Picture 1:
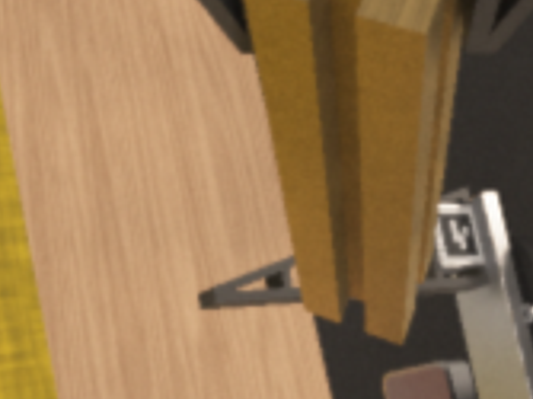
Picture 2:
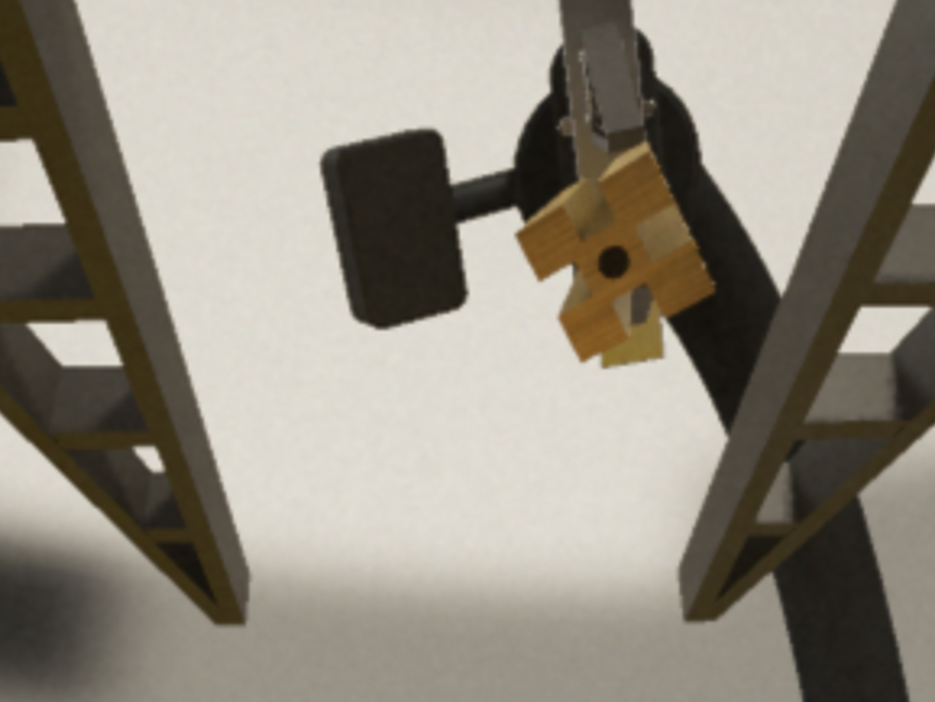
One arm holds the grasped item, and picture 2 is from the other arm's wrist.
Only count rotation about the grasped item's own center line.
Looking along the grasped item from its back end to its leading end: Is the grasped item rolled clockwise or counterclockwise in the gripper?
Clockwise

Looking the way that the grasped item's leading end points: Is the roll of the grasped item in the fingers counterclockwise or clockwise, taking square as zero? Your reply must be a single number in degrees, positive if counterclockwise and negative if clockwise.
-20
